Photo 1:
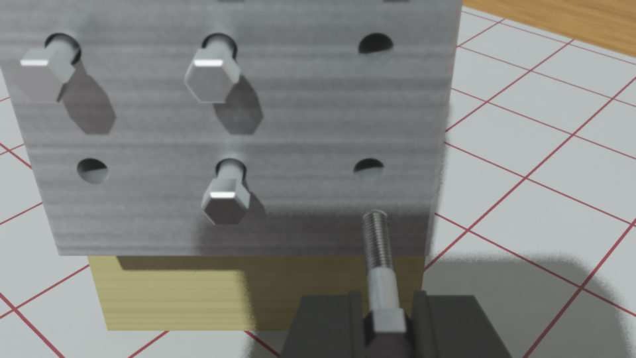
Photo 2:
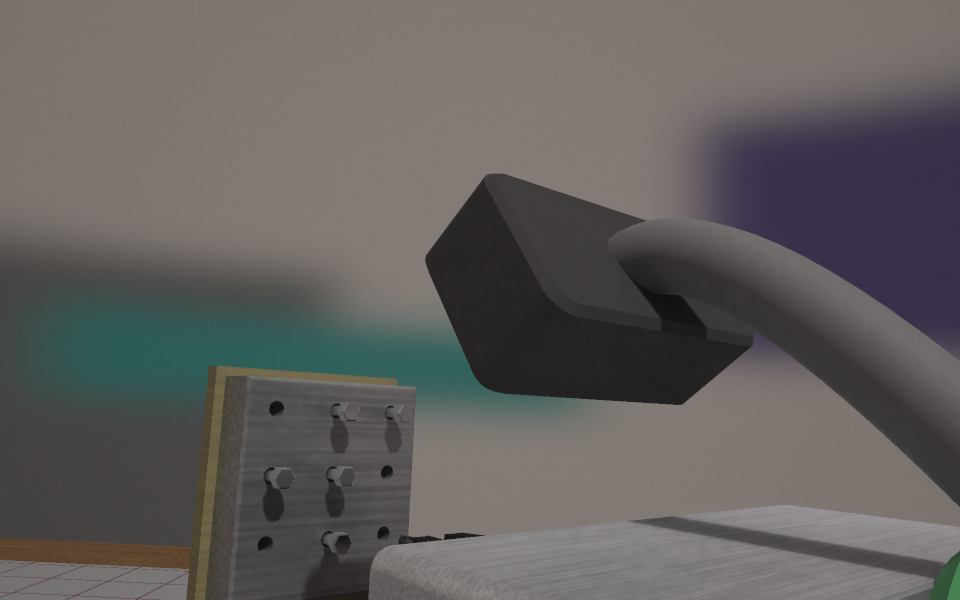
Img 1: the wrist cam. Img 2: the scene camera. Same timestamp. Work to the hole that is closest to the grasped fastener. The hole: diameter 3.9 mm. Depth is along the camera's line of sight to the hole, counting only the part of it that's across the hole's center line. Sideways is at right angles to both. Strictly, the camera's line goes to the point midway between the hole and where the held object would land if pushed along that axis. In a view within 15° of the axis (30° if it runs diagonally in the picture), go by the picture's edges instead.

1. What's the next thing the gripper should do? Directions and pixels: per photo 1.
It's lined up and straight, so guide it straight in.
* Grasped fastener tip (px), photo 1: (375, 219)
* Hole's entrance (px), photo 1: (369, 171)
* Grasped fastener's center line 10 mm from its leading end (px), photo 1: (381, 283)
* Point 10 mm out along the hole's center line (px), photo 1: (374, 224)
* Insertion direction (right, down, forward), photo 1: [0.00, -0.59, 0.80]
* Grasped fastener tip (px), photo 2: (402, 540)
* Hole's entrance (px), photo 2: (383, 533)
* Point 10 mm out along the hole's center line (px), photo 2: (404, 539)
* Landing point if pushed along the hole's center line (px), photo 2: (383, 535)
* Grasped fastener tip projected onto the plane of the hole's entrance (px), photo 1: (370, 173)
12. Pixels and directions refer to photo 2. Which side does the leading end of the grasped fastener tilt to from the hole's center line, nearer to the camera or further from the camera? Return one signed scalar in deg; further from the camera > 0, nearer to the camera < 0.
0
